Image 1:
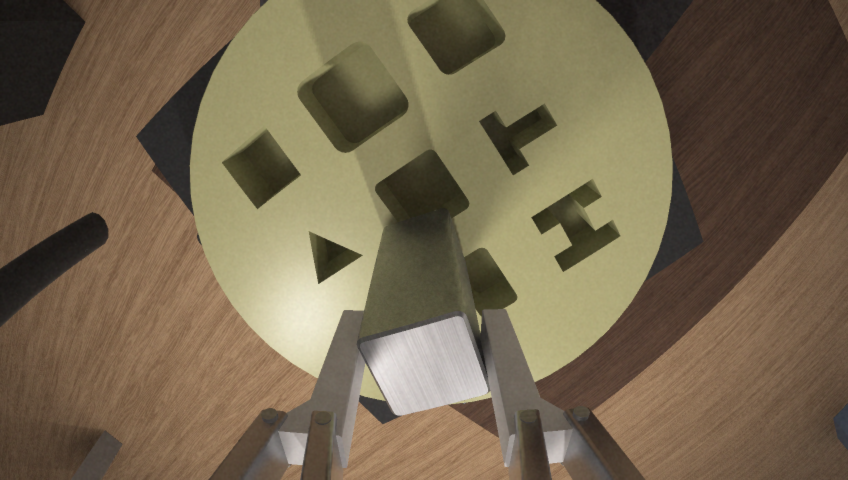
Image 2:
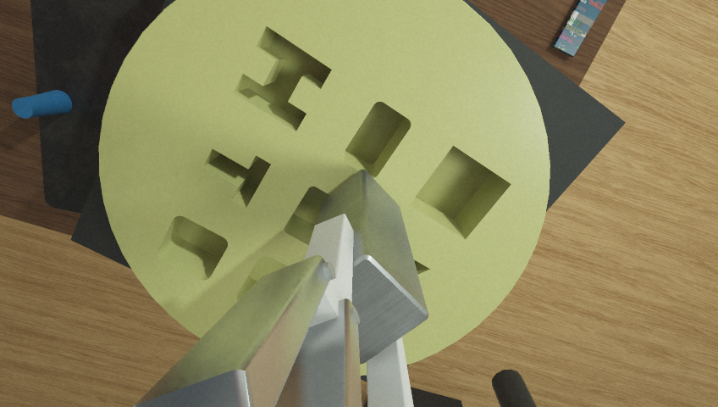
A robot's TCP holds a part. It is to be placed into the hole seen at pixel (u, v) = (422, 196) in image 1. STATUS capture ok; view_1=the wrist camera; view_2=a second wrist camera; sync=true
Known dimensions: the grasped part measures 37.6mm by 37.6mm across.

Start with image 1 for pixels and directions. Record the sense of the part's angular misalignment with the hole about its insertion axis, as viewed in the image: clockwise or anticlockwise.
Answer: clockwise
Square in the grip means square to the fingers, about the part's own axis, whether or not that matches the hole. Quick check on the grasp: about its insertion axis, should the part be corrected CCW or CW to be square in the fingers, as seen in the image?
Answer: CW
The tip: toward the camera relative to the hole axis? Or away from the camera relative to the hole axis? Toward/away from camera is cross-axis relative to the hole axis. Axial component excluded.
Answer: away
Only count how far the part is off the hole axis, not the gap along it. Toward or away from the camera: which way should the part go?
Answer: Toward the camera
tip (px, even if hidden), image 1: [425, 246]
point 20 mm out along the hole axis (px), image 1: [422, 207]
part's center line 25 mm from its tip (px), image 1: [425, 266]
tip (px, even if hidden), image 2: [360, 206]
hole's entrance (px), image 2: [322, 222]
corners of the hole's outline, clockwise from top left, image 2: [311, 184], [362, 214], [332, 258], [282, 230]
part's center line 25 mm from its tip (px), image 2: [361, 222]
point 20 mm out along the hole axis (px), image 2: [319, 236]
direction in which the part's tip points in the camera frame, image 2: [0.00, -0.37, 0.93]
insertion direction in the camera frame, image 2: [0.00, -0.37, 0.93]
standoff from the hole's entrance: 2.4 mm
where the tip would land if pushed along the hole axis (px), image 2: [360, 205]
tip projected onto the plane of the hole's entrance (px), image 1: [425, 245]
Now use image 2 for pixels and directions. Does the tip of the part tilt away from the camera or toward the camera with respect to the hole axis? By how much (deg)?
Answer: 0.0°
